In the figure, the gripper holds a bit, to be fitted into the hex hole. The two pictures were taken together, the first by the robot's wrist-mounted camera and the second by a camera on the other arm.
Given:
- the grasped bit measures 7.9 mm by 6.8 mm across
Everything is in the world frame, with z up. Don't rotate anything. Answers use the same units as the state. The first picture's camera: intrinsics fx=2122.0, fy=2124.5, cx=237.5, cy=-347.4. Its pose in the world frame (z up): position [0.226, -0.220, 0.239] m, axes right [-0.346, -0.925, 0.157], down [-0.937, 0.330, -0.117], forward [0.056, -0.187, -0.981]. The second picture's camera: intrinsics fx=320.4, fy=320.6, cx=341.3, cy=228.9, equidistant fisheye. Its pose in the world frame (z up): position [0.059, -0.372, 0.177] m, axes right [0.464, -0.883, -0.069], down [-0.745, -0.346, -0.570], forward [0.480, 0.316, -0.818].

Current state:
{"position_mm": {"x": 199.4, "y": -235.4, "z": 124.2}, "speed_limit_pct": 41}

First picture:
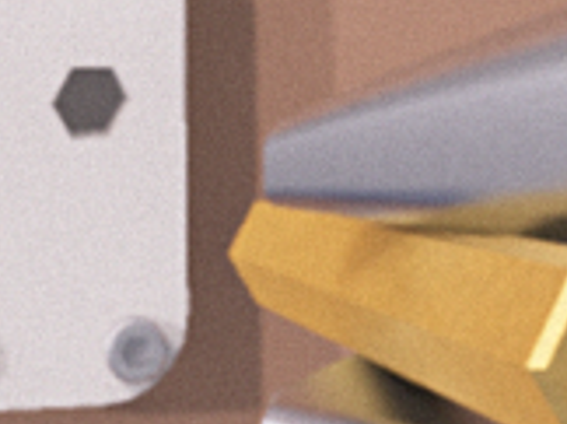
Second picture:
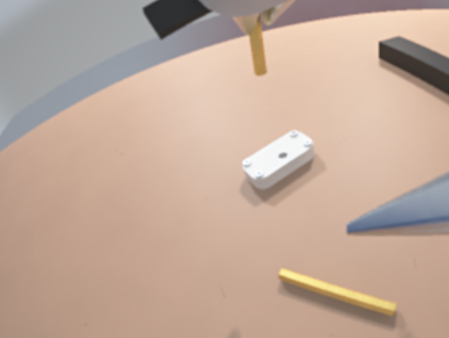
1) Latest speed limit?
41%
